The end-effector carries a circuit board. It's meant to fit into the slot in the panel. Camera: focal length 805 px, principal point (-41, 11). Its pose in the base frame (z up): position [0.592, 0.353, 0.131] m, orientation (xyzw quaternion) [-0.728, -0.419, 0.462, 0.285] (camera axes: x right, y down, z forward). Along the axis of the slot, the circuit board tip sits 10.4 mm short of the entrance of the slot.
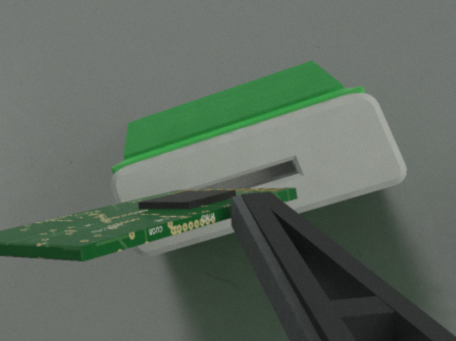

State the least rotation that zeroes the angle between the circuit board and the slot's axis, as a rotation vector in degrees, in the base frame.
[-16, 12, 24]
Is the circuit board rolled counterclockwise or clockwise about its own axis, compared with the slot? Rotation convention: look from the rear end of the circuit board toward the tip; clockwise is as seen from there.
Clockwise
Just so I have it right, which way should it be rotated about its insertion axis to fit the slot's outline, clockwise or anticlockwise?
Anticlockwise
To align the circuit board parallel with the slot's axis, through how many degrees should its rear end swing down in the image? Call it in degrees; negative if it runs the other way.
-4
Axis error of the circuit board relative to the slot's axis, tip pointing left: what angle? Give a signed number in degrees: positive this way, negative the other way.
-31
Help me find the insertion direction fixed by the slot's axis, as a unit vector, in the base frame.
[-0.75, 0.24, -0.61]
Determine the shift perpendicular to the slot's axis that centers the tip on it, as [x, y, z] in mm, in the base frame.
[-0.1, 0.0, 0.2]
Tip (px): (234, 193)
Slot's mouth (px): (232, 186)
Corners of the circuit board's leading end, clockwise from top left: (177, 189), (296, 187), (298, 198), (179, 199)
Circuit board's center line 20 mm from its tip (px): (159, 213)
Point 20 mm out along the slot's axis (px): (234, 199)
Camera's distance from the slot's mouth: 14.6 cm
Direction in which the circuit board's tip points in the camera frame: [0.75, 0.02, 0.66]
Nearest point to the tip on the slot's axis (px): (233, 192)
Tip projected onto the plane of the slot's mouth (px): (233, 187)
